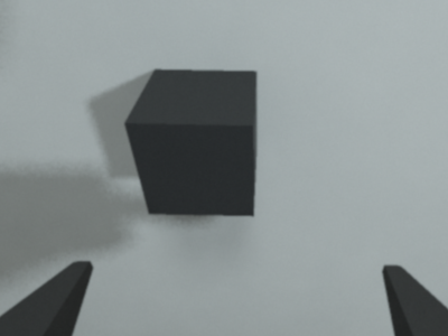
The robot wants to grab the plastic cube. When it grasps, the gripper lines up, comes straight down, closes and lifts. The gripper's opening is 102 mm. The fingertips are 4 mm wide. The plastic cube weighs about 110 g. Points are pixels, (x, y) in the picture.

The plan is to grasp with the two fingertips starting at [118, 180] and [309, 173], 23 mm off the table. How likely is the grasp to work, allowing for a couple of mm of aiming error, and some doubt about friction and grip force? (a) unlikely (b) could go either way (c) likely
c
